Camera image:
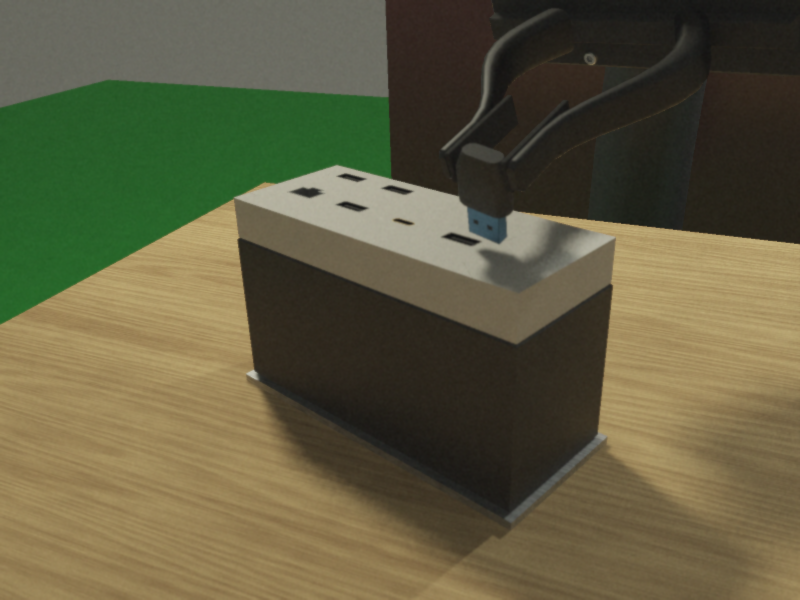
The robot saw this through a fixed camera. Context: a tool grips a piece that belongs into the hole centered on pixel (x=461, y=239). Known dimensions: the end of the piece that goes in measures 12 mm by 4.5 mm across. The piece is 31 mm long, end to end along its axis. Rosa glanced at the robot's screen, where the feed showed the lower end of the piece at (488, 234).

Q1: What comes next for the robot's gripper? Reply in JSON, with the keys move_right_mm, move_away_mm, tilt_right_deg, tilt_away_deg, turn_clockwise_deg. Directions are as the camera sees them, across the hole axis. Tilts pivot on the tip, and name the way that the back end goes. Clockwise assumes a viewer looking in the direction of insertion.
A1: {"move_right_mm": -8.6, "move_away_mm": 7.5, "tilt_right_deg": 4, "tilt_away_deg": 20, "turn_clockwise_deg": 1}
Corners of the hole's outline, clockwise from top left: (441, 237), (451, 232), (481, 241), (471, 246)
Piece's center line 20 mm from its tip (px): (484, 184)
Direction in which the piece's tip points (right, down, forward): [0.13, 0.69, 0.71]
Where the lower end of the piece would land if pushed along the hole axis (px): (487, 248)
